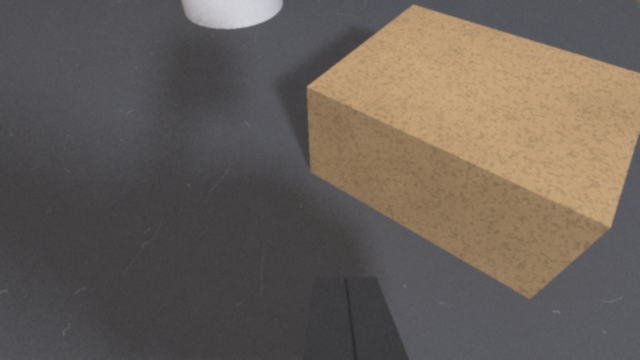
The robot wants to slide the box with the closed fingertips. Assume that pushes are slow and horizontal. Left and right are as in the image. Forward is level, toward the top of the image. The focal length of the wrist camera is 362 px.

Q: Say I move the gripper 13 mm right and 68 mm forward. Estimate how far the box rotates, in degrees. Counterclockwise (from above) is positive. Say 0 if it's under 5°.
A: -18

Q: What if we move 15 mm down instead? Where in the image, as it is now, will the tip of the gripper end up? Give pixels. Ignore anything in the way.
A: [343, 313]
